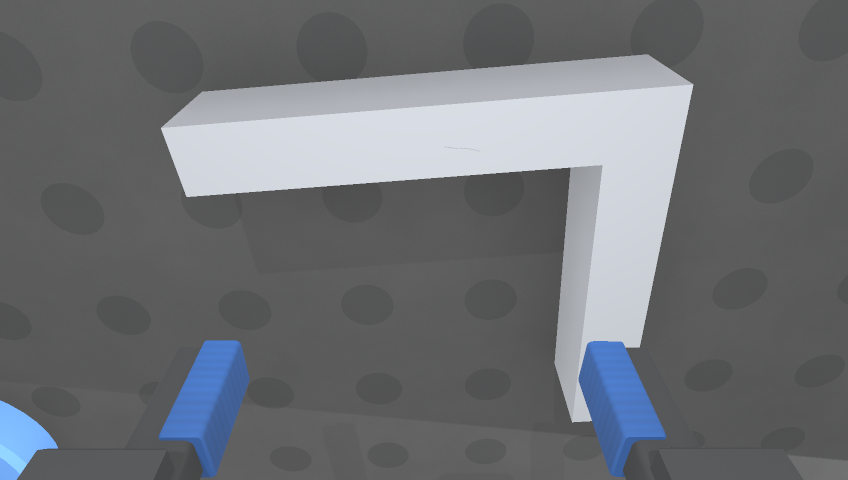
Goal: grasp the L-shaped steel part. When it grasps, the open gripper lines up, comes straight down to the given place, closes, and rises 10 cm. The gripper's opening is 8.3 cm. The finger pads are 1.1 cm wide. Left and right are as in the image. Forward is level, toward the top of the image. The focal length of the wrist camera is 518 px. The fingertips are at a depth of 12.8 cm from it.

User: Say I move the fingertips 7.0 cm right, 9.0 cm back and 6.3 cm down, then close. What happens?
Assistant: The fingers miss it, and close on air.

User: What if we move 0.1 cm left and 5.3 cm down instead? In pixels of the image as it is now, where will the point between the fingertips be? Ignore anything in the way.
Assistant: (412, 243)

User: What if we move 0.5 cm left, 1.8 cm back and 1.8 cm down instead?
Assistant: (400, 359)

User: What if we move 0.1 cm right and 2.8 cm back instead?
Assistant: (421, 432)

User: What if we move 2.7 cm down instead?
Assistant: (415, 292)
